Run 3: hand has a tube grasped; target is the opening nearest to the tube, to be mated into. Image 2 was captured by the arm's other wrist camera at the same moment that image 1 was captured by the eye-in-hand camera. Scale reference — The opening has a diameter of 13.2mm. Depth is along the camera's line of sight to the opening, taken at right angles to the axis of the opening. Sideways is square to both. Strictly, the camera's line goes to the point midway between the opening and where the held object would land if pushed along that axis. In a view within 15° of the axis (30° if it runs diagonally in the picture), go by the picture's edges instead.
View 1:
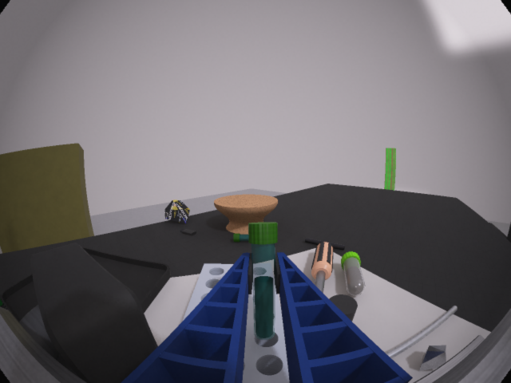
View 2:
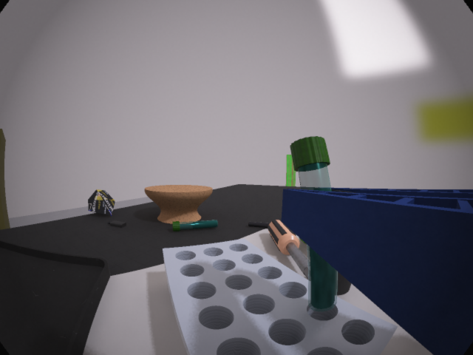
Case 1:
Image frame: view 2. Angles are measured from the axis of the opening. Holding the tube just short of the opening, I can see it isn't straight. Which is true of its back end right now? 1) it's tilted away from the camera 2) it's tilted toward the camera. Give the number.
1

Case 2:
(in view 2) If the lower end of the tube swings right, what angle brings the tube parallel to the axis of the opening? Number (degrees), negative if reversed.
-13

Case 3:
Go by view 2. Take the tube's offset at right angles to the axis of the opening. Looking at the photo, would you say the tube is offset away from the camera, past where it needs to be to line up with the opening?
No
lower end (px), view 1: (264, 334)
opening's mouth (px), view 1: (266, 338)
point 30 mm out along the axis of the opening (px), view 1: (267, 301)
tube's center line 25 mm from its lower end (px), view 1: (264, 296)
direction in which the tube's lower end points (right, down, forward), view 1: [0.02, 0.99, -0.11]
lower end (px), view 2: (322, 305)
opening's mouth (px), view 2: (322, 309)
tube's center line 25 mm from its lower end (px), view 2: (321, 245)
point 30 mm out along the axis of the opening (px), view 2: (340, 243)
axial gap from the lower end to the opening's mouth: 3.3 mm
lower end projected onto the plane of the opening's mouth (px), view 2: (320, 310)
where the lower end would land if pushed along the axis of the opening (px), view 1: (264, 338)
